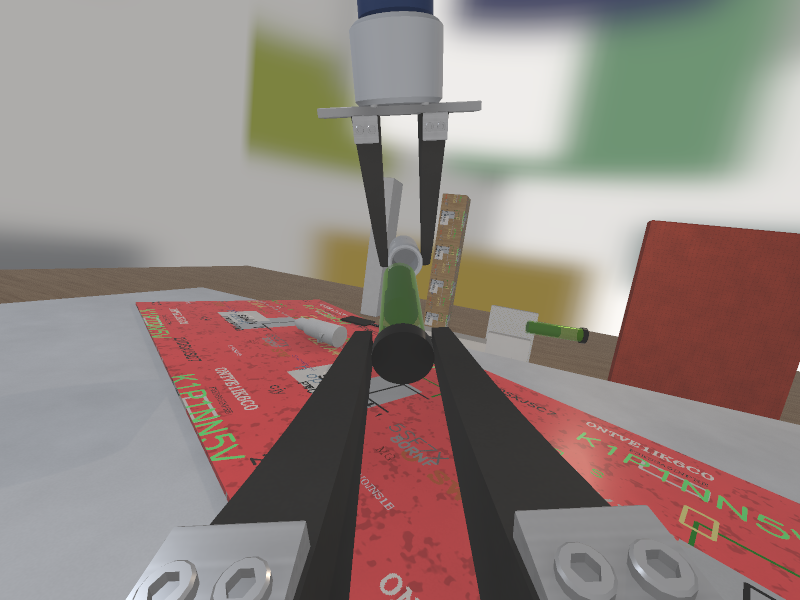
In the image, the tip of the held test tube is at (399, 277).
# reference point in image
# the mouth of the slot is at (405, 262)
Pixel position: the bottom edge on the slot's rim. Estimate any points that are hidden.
(405, 275)
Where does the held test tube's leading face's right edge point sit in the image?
(414, 277)
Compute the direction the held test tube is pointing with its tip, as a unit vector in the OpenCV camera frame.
[-0.02, -0.42, 0.91]
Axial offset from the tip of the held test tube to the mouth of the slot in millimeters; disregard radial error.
Unclear from nearly end-on: roughly 46 to 75 mm. A side view would settle it.
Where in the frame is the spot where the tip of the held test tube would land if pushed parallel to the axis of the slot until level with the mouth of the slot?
(398, 259)
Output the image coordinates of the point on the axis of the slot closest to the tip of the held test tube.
(408, 281)
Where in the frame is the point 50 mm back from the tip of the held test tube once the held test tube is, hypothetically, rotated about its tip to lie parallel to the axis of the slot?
(400, 301)
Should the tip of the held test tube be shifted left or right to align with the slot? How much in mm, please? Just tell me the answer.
Right, 5.6 mm
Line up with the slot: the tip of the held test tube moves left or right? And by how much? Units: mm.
Right, 5.6 mm
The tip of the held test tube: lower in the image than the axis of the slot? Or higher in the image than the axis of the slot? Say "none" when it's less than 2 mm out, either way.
Higher
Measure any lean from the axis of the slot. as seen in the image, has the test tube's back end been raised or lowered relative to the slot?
it's been lowered.
